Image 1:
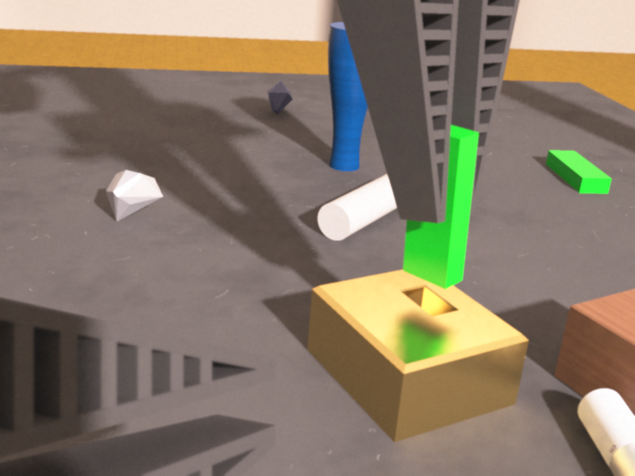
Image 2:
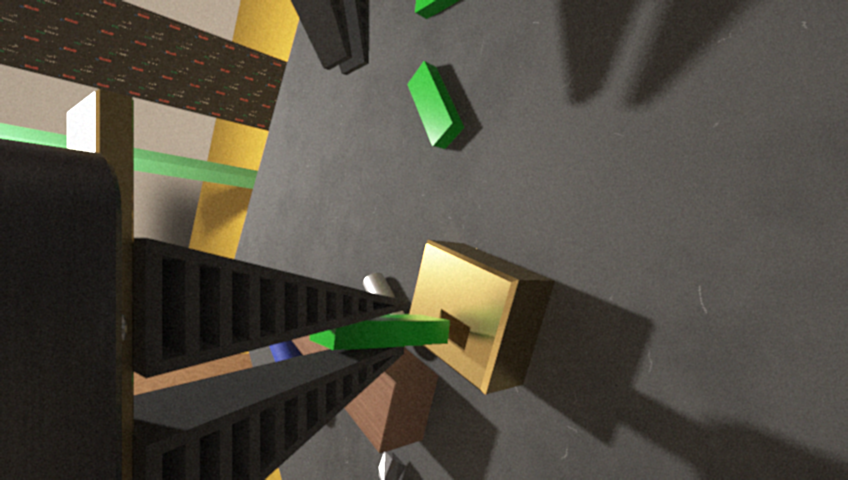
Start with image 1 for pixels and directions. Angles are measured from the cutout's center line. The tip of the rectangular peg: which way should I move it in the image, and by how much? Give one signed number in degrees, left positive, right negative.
2.6°
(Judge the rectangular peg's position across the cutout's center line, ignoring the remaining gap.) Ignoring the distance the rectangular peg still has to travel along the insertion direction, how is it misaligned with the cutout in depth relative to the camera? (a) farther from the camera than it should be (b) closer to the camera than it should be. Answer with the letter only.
b
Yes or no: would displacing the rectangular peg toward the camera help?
No
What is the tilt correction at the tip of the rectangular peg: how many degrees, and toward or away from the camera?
2.1° toward the camera
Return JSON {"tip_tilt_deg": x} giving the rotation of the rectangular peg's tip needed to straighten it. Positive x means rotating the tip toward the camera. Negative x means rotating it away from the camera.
{"tip_tilt_deg": 2.1}
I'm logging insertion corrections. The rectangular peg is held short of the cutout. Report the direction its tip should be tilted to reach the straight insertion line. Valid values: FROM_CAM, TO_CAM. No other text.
TO_CAM
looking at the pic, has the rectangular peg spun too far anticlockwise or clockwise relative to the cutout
anticlockwise
